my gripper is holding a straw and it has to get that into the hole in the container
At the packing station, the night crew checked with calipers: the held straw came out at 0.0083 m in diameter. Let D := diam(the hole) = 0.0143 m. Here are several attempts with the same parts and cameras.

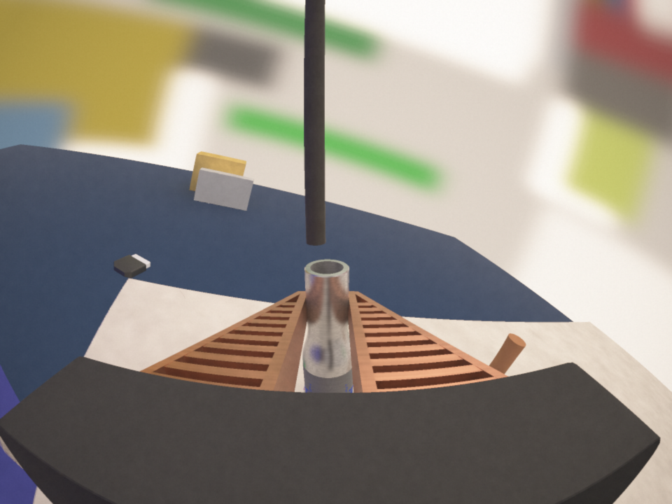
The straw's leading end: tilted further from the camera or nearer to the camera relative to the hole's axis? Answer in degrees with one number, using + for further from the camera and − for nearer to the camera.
0
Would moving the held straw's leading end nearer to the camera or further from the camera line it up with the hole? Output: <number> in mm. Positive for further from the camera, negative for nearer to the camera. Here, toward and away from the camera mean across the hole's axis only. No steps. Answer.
-2.2

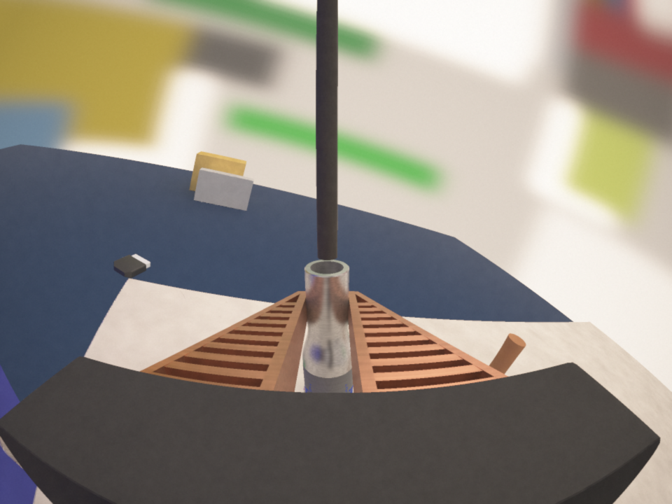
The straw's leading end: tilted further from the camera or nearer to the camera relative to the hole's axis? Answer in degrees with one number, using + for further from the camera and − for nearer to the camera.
0
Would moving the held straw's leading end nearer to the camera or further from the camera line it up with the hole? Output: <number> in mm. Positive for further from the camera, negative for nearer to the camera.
2.6

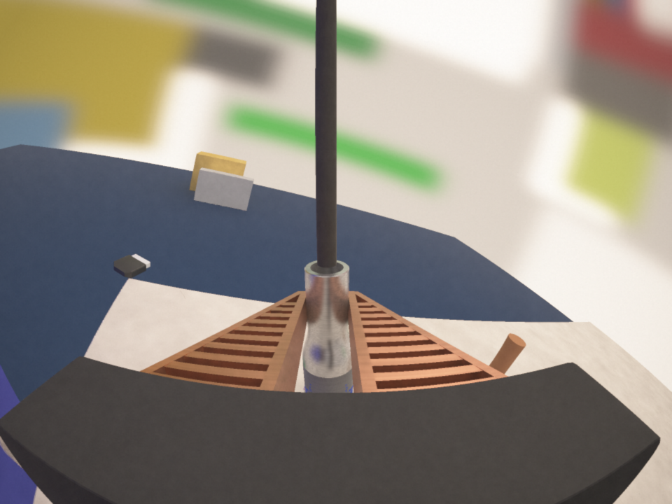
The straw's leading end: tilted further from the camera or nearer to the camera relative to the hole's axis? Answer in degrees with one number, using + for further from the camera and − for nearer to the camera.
0
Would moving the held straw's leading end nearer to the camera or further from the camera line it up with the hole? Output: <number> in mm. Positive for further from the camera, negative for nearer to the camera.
0.0

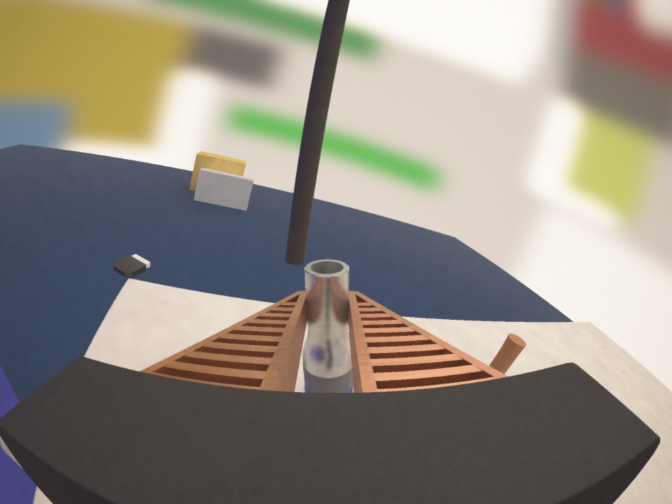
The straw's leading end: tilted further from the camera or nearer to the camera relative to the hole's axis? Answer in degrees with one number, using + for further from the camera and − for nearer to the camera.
4
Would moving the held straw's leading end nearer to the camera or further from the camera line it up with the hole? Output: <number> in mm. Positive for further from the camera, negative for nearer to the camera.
-1.9

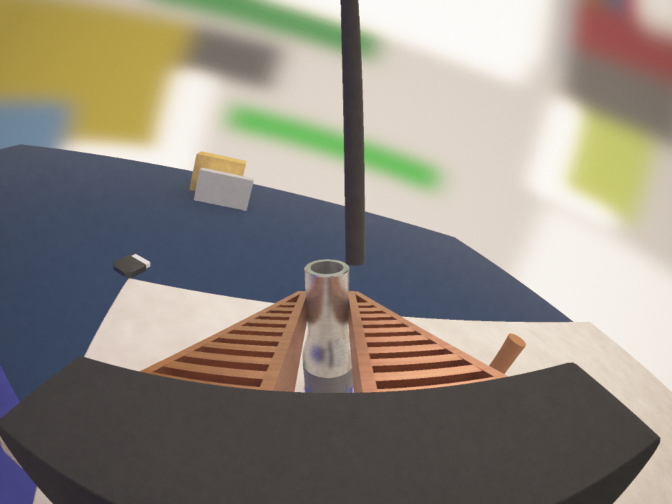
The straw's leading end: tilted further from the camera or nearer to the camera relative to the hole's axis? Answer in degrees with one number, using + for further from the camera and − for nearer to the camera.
-6
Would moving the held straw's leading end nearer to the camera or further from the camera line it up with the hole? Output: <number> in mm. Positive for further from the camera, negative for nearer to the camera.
0.3
